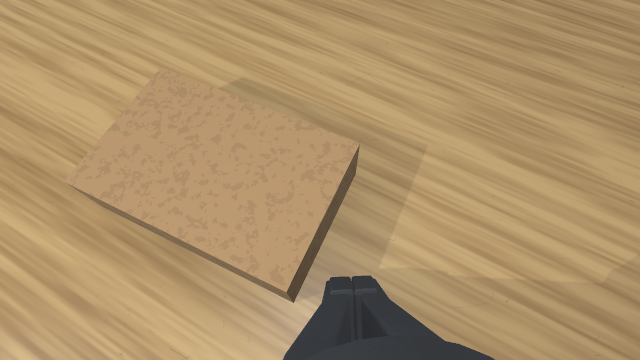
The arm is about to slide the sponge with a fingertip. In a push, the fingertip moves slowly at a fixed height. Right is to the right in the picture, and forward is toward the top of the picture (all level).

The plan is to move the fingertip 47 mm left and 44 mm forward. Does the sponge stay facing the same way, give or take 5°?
Yes.
